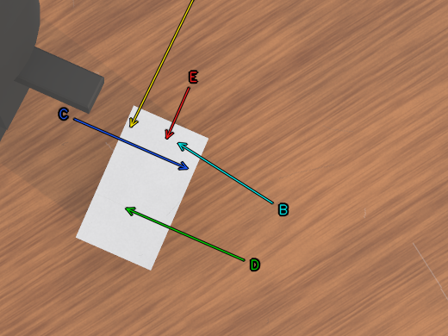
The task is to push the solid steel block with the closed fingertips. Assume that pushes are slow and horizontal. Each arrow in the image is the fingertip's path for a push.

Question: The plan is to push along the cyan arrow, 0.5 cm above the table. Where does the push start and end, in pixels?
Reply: From [272, 203] to [178, 143]

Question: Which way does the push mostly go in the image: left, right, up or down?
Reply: left

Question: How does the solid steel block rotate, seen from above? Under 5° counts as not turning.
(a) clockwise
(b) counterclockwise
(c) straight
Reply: b
